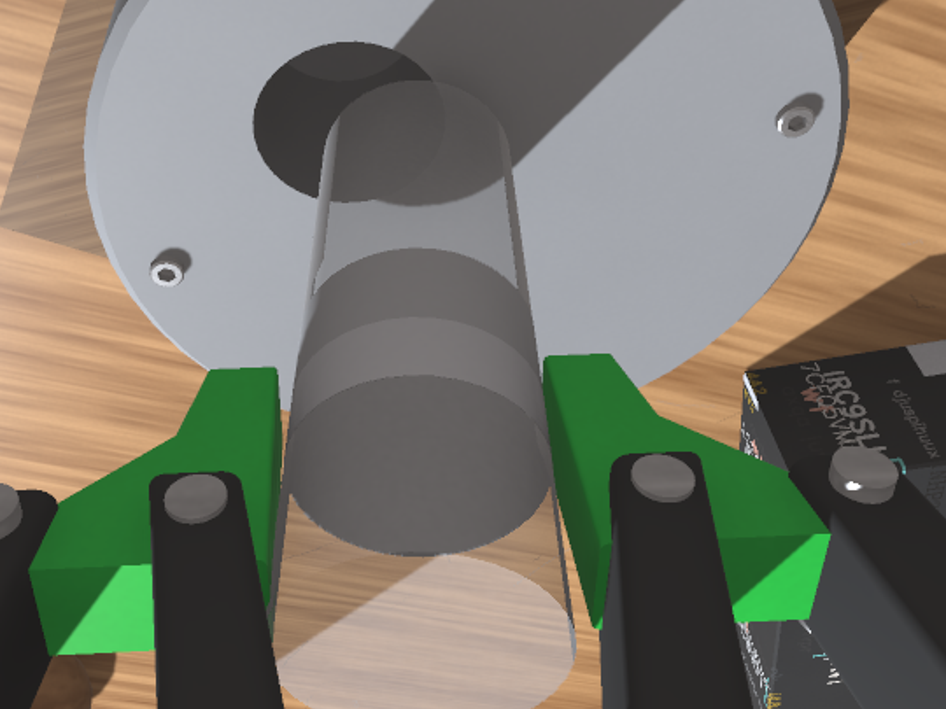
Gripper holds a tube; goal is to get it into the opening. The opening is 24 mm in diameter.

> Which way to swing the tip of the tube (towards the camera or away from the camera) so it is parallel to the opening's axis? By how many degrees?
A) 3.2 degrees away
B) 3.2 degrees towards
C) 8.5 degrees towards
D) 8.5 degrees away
B
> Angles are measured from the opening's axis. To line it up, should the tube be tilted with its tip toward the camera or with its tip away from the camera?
Tilt it 3.2° with its tip toward the camera.
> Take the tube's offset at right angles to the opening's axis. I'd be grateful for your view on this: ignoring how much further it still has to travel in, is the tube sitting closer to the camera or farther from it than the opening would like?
farther
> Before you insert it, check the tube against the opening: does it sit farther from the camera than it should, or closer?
Farther
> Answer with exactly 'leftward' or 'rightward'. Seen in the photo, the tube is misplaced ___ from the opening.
rightward
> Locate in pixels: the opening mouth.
(349, 126)
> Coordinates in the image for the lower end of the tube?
(416, 158)
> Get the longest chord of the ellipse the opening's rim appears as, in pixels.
192 px
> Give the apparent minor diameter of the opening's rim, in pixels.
160 px
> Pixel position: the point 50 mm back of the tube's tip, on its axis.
(417, 463)
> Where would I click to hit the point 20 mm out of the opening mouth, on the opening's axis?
(356, 227)
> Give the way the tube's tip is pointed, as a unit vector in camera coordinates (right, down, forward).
[0.03, -0.58, 0.82]
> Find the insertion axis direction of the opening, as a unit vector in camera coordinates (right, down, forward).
[-0.06, -0.61, 0.79]
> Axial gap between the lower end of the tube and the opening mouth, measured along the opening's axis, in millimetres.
1 mm
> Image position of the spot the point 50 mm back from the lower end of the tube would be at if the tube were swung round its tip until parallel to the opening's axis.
(465, 480)
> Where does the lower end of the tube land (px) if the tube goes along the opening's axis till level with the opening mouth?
(415, 152)
